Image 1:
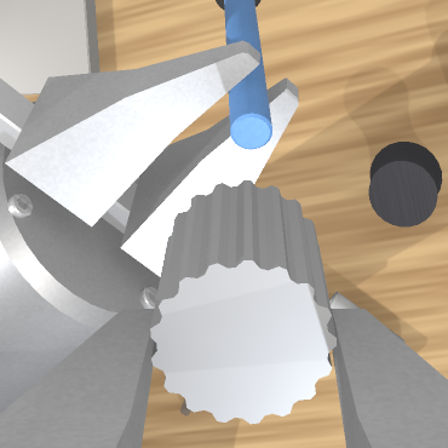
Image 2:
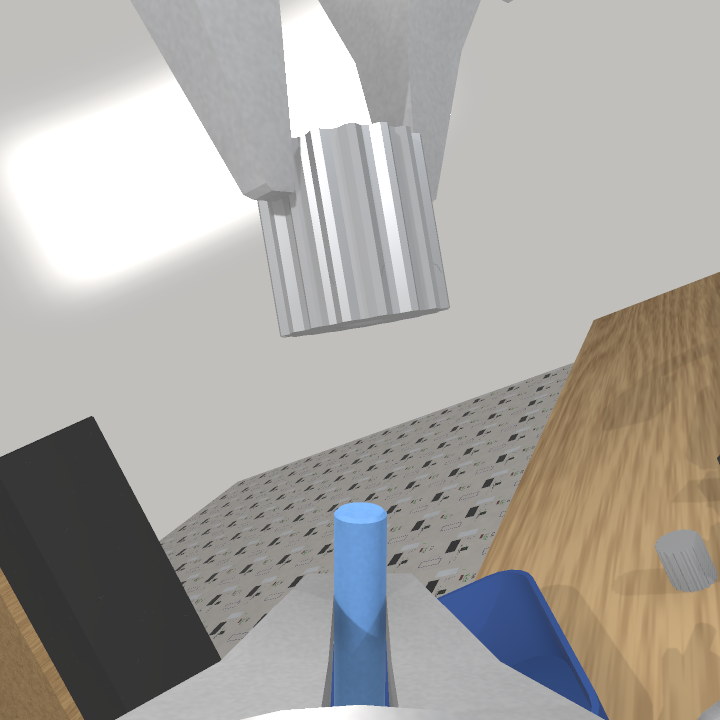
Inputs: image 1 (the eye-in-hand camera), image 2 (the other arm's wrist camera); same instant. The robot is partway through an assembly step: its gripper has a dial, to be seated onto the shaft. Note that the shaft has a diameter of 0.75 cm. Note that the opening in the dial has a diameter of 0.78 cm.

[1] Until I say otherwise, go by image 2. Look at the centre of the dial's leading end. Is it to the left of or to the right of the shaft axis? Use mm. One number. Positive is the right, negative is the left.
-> 0.4

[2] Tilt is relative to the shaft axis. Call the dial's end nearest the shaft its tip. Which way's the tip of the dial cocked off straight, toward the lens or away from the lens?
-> Toward

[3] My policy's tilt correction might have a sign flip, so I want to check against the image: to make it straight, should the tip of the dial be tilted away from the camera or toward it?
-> The tip should be tilted away from the camera.

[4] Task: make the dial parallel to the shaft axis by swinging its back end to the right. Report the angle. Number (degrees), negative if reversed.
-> 10.0

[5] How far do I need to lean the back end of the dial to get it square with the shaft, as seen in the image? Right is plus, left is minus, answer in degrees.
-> 10.0°

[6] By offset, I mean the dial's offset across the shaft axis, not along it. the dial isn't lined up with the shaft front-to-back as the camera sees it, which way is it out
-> forward, toward the camera

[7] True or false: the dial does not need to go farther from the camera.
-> False
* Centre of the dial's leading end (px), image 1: [243, 250]
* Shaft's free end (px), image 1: [251, 133]
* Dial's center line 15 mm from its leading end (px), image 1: [243, 310]
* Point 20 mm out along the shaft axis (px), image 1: [258, 204]
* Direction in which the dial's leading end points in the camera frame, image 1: [0.00, -0.24, 0.97]
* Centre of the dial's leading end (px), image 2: [365, 323]
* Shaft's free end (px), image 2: [360, 510]
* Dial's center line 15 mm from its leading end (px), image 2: [345, 209]
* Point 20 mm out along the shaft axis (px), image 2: [361, 370]
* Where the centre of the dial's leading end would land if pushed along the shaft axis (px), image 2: [363, 520]
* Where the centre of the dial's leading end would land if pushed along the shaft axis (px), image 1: [236, 148]
